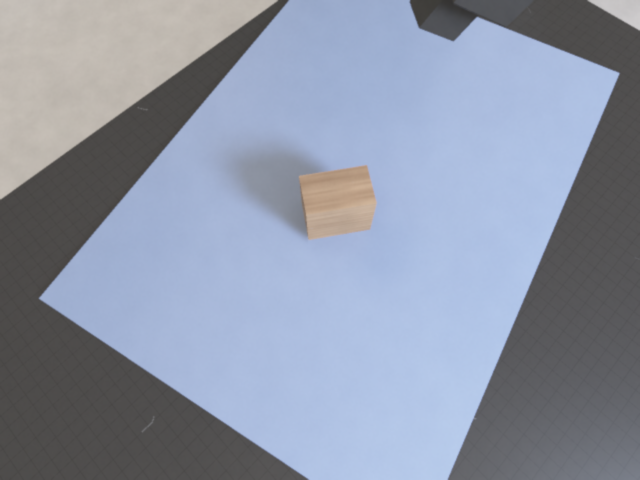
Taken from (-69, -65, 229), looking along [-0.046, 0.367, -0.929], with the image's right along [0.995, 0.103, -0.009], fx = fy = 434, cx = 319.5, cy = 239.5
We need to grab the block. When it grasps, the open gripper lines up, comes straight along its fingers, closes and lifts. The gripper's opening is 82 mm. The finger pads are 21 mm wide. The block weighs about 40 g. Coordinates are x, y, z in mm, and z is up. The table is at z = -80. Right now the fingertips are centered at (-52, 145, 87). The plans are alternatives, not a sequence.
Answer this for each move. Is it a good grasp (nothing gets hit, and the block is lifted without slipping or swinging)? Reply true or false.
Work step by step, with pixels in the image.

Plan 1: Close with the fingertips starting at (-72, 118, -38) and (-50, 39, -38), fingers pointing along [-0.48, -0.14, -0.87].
Open fingertips: (345, 143) and (369, 246)
Their height above the table: 42 mm
Way in: clear.
The fingers overlap it by 9 mm from their tips.
Width at the pads: 30 mm
Once gripped, the pads press on it head-on.
Weight: about 40 g
Center of mass: (336, 204)
The pads can hold that.
Answer: true

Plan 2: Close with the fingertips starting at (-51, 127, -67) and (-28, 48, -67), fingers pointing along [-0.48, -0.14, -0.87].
Open fingertips: (371, 156) and (396, 251)
Their height above the table: 13 mm
Way in: clear.
Between the pads: nothing. They close 4 mm to the side of it.
Answer: false

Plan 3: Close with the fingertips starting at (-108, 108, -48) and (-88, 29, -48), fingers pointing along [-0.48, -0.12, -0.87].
Open fingertips: (295, 157) and (310, 260)
Their height above the table: 32 mm
Way in: clear.
The fingers overlap it by 22 mm from their tips.
Width at the pads: 30 mm
Once gripped, the pads press on it head-on.
Weight: about 40 g
Center of mass: (336, 204)
The pads can hold that.
Answer: true

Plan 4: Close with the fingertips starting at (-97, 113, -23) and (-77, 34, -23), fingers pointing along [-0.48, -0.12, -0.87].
Open fingertips: (310, 132) and (328, 241)
Their height above the table: 57 mm
Way in: clear.
Between the pads: nothing. They close 8 mm short of it.
Answer: false

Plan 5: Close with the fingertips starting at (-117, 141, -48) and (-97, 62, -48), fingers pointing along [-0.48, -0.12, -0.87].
Open fingertips: (288, 119) and (302, 214)
Their height above the table: 32 mm
Way in: a finger hits the block at (331, 210).
Answer: false

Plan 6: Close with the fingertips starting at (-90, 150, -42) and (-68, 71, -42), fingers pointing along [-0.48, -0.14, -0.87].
Open fingertips: (324, 108) and (346, 203)
Their height above the table: 38 mm
Way in: a finger hits the block at (372, 203).
Answer: false
